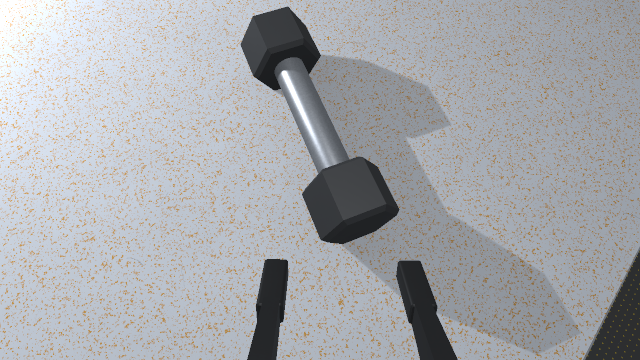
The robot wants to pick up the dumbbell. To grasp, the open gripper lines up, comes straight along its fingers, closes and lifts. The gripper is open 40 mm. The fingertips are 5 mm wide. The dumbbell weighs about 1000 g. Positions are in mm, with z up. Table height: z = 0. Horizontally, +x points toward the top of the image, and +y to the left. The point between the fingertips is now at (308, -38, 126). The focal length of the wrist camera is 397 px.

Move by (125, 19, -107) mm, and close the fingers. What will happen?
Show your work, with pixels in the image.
Open fingertips: (276, 128) and (330, 129)
Their height above the table: 20 mm
Way in: a finger hits the dumbbell at (333, 149).
Answer: A finger hits the dumbbell on the way in.

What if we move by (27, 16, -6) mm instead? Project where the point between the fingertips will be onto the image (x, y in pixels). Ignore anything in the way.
(301, 206)

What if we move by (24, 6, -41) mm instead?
(323, 236)
